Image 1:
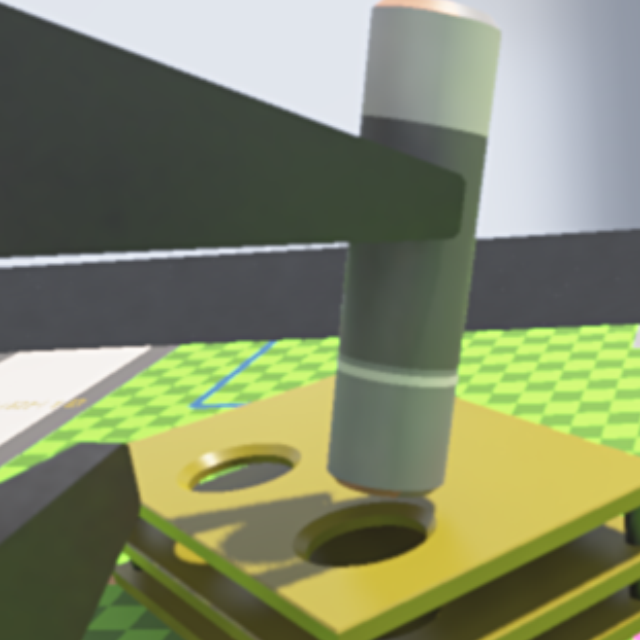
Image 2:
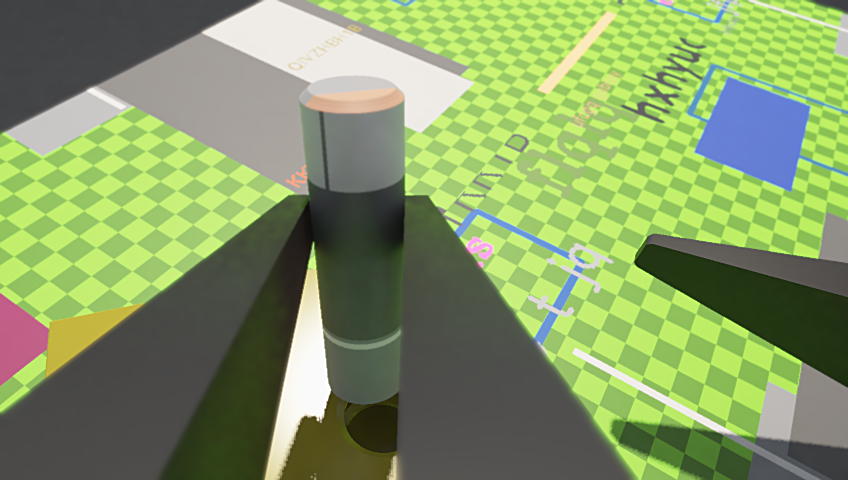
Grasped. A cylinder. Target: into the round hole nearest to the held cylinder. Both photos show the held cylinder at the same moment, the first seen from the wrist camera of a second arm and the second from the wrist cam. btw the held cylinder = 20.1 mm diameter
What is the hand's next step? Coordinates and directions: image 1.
Tilt the cylinder's upper end 16° left and 7° toward the camera, pivoting on its tip. Move the cylinder 4.8 mm left and 5.7 mm toward the camera. Then push it straight in.
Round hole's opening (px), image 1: (365, 532)
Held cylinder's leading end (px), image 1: (385, 484)
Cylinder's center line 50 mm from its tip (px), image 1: (418, 184)
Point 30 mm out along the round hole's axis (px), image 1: (332, 363)
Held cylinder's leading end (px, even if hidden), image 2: (367, 379)
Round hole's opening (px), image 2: (383, 410)
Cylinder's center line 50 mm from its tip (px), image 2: (358, 208)
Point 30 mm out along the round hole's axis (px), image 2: (389, 350)
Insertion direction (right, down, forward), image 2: [-0.09, 0.67, 0.74]
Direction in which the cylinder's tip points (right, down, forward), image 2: [-0.01, 0.86, 0.51]
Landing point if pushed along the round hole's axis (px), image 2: (366, 389)
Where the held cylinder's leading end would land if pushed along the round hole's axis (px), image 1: (390, 513)

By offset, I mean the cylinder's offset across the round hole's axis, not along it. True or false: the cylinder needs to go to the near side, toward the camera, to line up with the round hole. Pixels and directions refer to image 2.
True

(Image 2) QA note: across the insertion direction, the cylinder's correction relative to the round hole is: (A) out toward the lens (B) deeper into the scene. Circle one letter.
A
